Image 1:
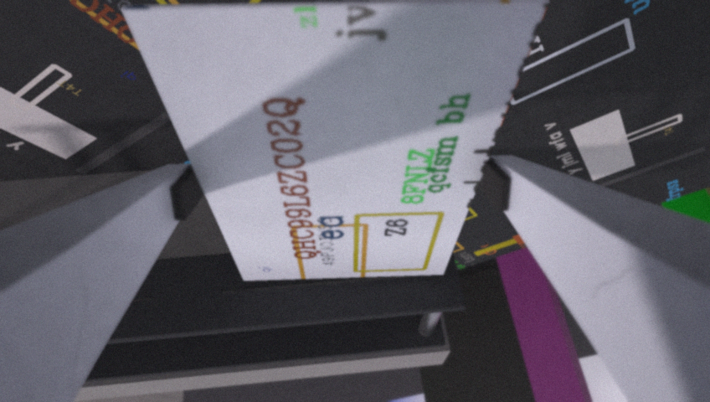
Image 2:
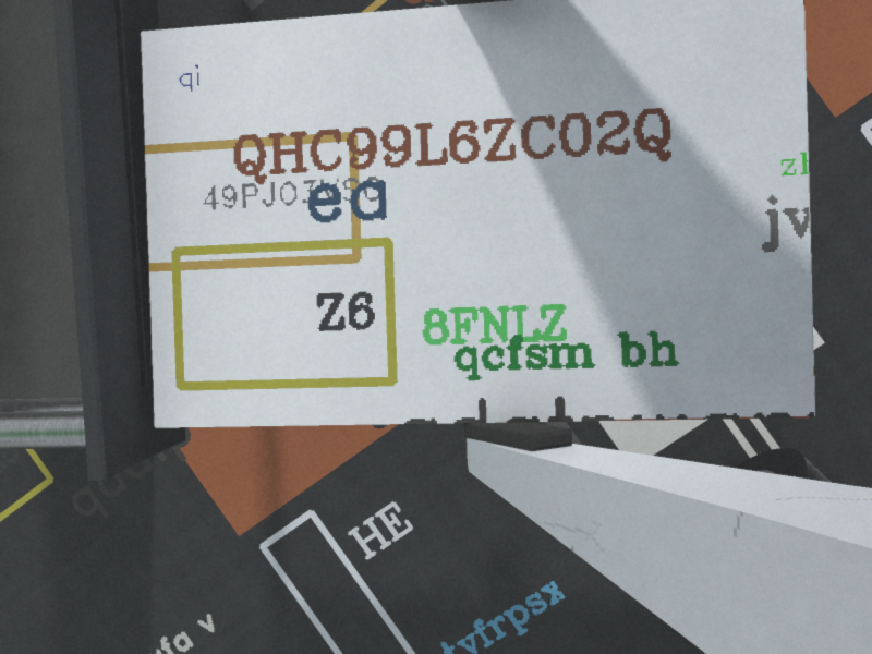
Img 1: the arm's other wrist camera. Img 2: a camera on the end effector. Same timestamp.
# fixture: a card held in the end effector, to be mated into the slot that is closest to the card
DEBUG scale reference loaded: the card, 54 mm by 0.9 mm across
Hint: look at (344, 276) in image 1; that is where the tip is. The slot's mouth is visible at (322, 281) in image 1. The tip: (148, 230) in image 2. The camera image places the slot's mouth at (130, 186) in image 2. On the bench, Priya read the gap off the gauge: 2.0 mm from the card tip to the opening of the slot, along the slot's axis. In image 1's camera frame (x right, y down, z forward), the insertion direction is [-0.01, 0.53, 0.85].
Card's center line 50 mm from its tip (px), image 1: (341, 168)
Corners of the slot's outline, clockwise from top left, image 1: (223, 287), (418, 270), (419, 276), (223, 293)
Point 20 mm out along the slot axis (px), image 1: (318, 249)
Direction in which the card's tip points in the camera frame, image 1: [-0.01, 0.53, 0.85]
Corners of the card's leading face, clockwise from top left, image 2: (140, 41), (143, 44), (156, 416), (153, 417)
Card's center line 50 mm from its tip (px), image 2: (515, 212)
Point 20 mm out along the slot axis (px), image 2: (272, 178)
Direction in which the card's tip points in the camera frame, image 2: [-0.99, 0.03, 0.12]
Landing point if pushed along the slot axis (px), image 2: (134, 231)
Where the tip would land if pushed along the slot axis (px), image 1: (344, 279)

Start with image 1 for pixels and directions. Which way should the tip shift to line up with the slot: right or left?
Left

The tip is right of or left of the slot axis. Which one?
Right

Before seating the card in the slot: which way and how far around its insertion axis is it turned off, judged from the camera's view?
clockwise 4°

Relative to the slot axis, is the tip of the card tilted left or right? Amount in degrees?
0°
